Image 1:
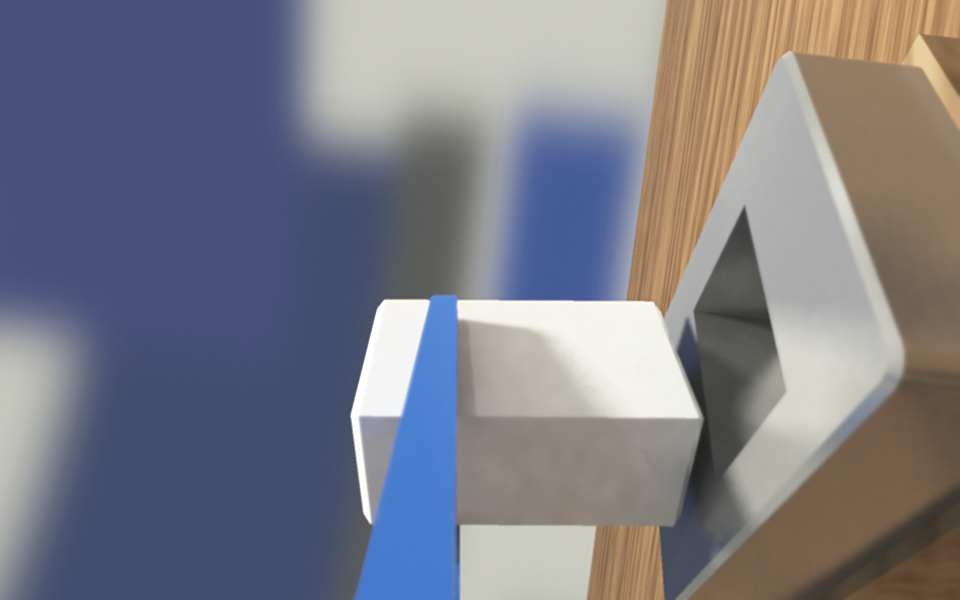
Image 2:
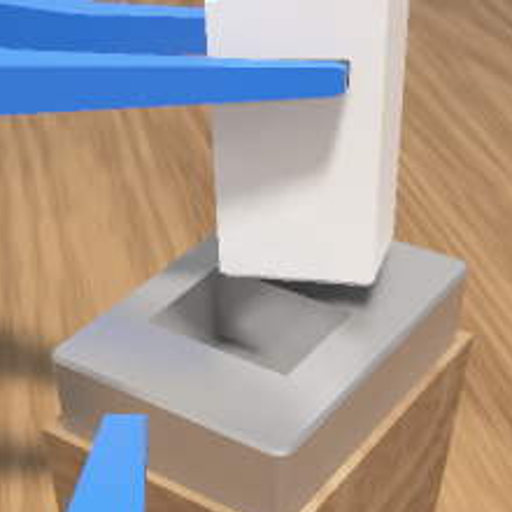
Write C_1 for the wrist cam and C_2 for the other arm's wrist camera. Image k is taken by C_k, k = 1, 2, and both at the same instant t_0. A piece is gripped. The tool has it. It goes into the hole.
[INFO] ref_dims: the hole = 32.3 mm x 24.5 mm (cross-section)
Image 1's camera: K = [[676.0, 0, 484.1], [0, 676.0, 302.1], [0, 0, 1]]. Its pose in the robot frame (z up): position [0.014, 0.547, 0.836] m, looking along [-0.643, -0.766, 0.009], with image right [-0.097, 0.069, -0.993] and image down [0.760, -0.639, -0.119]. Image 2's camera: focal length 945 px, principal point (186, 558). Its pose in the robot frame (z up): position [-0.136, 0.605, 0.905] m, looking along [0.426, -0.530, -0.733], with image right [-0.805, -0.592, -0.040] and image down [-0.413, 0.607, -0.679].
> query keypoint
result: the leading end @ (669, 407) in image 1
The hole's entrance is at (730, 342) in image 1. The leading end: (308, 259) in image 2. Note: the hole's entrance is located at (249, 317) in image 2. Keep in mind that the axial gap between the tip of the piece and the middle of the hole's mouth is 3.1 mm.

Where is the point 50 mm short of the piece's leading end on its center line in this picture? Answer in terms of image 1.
(371, 405)

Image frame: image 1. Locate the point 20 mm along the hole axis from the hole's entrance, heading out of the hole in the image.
(592, 326)

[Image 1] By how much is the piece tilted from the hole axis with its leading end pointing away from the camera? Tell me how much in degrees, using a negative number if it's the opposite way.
0

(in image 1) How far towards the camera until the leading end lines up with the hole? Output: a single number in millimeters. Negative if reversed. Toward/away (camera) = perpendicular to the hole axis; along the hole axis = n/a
17

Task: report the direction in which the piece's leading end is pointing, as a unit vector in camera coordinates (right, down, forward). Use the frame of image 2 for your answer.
[0.08, 0.75, 0.65]

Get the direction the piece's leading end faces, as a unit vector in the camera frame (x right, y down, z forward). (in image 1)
[1.00, 0.01, 0.00]

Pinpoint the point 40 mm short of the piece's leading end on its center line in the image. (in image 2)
(309, 41)

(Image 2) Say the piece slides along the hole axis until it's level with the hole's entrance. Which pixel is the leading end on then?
(307, 272)

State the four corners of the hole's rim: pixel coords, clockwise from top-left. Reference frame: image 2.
(146, 321), (217, 266), (353, 312), (286, 376)

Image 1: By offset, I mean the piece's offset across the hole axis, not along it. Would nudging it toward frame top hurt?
No

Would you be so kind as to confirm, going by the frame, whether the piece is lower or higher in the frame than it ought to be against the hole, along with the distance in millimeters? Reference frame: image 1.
Lower, 11 mm

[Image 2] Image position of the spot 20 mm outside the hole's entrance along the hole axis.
(250, 221)

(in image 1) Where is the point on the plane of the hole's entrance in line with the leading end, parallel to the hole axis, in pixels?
(688, 409)

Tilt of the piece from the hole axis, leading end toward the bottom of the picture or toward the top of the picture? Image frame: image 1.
Up

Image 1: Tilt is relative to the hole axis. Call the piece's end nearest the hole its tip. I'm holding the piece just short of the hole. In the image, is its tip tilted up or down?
Up

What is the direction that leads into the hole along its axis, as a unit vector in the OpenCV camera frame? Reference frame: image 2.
[0.04, 0.68, 0.73]

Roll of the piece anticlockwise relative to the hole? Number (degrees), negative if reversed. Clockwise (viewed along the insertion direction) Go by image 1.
18

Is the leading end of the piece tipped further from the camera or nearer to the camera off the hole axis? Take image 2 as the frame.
Nearer

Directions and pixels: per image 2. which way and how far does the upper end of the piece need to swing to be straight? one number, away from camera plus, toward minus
-6°

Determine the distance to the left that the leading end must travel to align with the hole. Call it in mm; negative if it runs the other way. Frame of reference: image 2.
11

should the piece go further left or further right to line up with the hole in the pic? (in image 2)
further left
